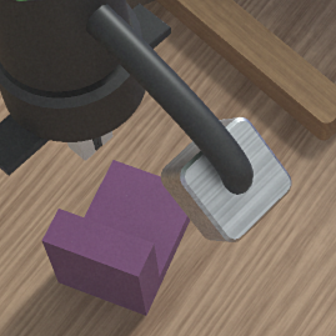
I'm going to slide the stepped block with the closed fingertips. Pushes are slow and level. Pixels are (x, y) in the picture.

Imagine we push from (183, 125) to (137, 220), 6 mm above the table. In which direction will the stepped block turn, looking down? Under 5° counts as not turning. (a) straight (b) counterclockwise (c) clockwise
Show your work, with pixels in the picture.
In the picture, it goes mostly down.
The center of mass is at (116, 247). Projected to the push's height, it's at (119, 257).
The push's line passes through the center of mass.
Pushing down, through the center of mass, slides it with almost no turn.
Answer: a
